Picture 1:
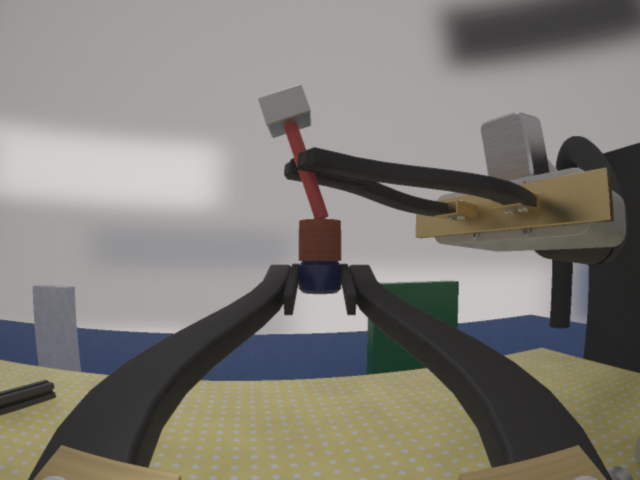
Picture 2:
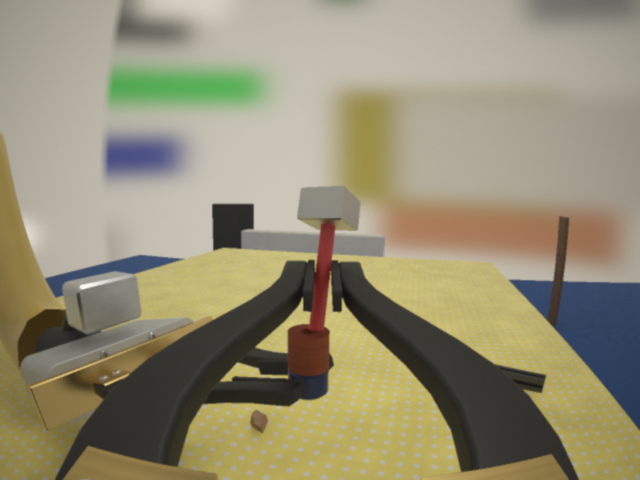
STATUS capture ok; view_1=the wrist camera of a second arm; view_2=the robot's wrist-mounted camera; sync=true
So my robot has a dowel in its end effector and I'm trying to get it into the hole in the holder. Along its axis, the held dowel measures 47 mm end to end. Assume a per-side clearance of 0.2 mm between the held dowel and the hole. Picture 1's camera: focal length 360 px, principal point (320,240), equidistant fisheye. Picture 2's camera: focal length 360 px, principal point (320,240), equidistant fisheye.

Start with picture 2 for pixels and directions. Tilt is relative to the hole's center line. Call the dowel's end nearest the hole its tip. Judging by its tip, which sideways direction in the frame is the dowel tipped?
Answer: Left

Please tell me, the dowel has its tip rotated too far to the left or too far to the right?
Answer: Too far to the left.

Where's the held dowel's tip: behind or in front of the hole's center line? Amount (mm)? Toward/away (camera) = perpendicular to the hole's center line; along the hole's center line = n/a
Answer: in front, 2.1 mm

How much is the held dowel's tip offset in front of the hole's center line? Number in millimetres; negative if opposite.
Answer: 2.1

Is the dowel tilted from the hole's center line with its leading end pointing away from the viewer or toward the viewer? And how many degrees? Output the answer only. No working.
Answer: toward, 18°

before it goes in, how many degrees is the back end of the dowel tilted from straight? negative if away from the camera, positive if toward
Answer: -18°

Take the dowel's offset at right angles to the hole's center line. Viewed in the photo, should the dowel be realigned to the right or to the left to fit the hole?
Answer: Left

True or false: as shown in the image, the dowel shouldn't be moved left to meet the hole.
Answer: False
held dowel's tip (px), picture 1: (322,218)
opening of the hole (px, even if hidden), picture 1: (320,221)
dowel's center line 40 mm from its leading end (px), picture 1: (286,114)
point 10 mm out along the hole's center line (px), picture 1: (320,191)
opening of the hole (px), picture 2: (308,331)
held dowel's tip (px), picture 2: (316,330)
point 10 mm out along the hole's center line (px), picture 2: (308,303)
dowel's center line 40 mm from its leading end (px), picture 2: (329,212)
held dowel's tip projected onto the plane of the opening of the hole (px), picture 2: (316,333)
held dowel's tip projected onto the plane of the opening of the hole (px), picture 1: (322,222)
